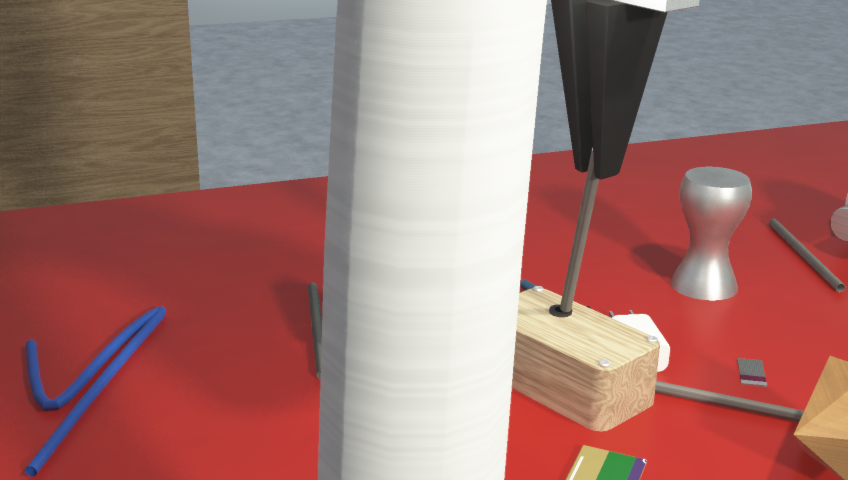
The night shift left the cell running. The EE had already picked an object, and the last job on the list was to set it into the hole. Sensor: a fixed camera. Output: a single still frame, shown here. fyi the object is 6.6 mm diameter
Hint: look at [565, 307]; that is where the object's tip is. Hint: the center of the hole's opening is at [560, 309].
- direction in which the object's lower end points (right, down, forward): [-0.05, 0.71, 0.70]
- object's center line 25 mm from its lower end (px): [572, 277]
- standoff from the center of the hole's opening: 1.4 mm
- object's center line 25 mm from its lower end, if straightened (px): [568, 267]
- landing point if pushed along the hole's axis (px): [565, 310]
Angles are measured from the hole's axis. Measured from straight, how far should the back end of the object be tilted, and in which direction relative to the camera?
20.9°, away from the camera
